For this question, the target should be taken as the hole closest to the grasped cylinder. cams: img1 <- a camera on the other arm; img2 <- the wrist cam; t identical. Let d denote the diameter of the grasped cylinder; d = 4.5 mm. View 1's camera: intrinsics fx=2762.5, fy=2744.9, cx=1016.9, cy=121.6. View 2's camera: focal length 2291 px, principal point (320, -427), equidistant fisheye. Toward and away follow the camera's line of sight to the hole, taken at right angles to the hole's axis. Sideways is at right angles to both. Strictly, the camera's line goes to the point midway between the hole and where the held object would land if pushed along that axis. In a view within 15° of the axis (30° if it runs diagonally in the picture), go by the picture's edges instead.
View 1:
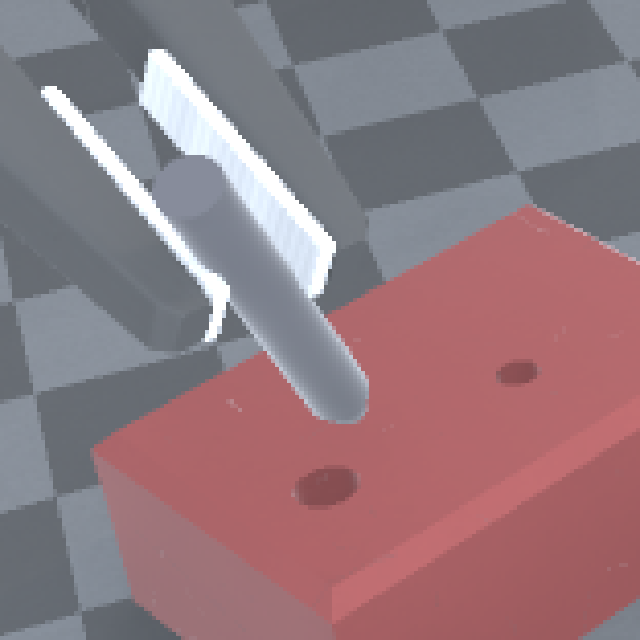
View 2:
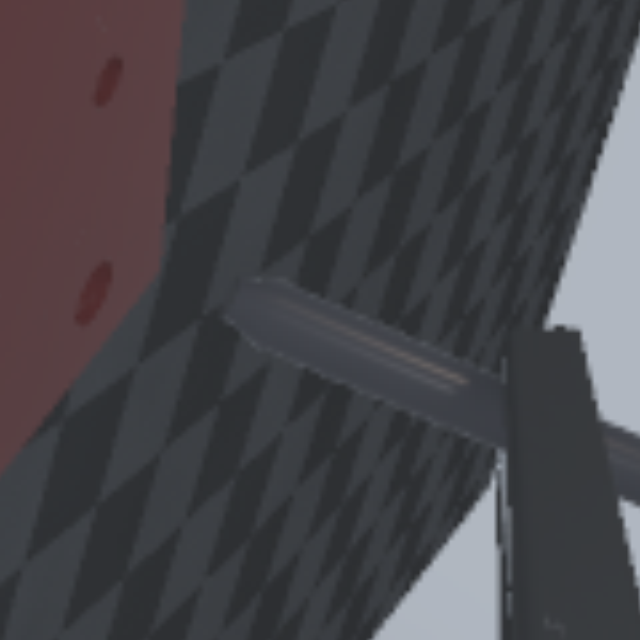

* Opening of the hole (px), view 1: (326, 486)
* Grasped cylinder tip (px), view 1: (348, 407)
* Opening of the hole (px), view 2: (94, 293)
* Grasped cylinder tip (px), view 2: (230, 296)
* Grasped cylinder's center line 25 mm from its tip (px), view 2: (569, 442)
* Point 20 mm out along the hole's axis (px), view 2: (384, 414)
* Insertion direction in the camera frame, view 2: [-0.90, -0.28, 0.32]
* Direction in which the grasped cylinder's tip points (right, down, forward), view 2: [-0.87, -0.46, -0.14]
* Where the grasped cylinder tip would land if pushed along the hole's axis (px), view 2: (118, 249)
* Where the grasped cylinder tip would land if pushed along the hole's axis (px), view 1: (367, 493)

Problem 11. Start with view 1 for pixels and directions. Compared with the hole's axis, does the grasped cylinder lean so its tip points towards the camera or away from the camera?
Away

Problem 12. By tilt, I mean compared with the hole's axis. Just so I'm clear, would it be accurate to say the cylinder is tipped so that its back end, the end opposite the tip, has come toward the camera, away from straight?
Yes

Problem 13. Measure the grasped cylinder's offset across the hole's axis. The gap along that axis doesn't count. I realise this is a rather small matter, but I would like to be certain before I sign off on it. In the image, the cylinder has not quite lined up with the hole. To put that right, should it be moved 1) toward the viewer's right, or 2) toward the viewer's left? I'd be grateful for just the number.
2

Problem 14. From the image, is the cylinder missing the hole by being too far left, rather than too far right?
No

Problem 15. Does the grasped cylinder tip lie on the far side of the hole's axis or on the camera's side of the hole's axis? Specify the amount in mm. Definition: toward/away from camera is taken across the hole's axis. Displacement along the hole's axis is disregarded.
Camera's side, 1.9 mm

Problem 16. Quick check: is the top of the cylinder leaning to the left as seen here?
Yes.

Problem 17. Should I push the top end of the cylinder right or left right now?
Right

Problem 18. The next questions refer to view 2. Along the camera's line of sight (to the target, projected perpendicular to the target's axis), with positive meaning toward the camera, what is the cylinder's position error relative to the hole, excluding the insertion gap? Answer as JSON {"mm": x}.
{"mm": -0.9}

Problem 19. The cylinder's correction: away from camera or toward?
Toward the camera.
